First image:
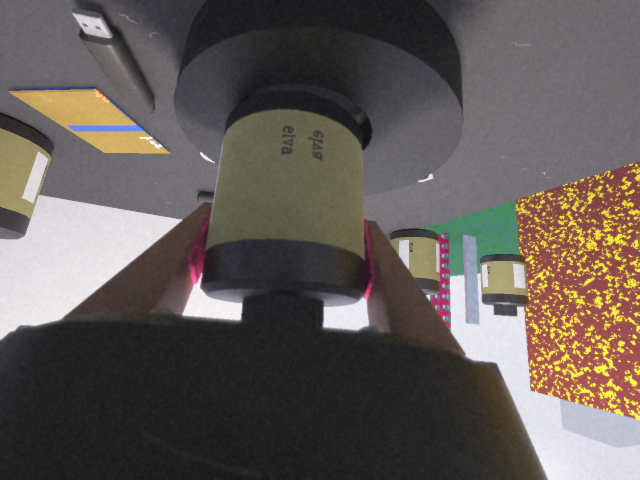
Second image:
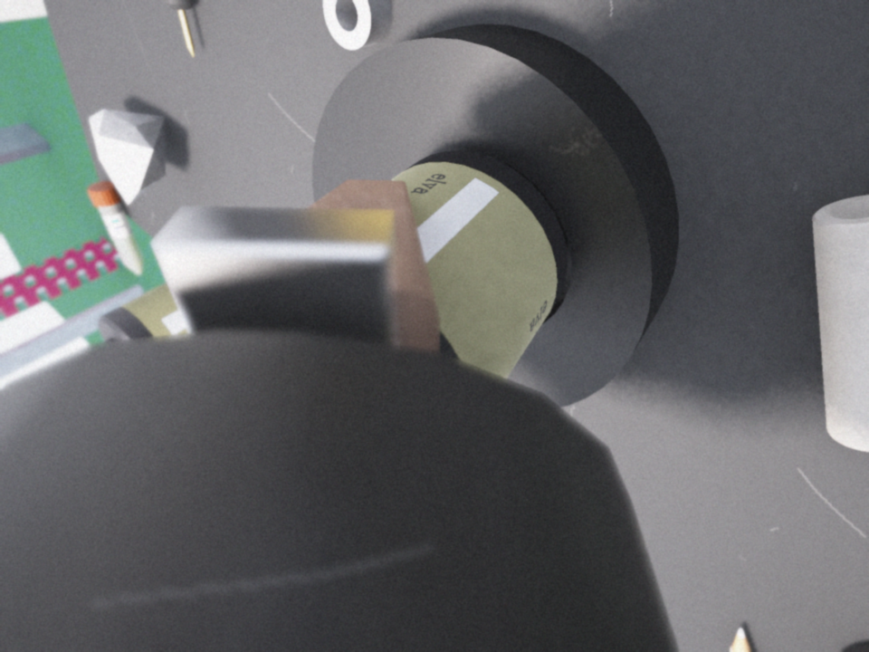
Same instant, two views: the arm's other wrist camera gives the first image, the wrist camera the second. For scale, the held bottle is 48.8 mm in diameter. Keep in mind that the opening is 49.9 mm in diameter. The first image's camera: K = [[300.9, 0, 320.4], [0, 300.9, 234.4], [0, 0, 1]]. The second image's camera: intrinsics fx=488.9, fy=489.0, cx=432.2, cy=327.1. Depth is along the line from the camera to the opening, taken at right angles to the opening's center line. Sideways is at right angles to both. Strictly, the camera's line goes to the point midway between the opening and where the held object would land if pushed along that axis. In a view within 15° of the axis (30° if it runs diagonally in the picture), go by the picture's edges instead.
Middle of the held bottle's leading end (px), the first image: (295, 137)
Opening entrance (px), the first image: (303, 133)
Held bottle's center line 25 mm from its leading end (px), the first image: (290, 199)
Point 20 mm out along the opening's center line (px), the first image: (298, 183)
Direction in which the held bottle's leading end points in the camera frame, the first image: [0.03, -0.95, 0.32]
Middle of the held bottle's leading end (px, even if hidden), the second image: (475, 244)
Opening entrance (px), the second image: (479, 251)
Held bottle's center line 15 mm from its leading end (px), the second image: (445, 276)
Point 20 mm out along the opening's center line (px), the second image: (434, 288)
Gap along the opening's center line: 2.3 mm
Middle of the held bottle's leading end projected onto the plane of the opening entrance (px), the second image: (480, 240)
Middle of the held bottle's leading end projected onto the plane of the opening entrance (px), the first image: (295, 132)
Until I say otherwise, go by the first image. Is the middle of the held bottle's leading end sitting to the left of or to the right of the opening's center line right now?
Left
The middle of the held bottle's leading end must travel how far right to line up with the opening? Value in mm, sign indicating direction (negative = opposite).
+3.0
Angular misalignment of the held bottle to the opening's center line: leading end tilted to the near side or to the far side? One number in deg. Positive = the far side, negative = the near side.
+4.8
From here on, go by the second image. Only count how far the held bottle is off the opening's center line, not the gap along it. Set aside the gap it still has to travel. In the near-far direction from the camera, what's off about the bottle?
It's too near the camera.
